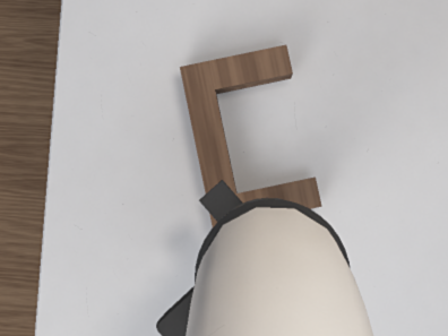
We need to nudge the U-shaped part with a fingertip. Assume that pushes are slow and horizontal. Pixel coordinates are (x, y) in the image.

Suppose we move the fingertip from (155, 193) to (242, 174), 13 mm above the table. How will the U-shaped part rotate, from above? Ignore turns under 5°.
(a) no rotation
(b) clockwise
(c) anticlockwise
c
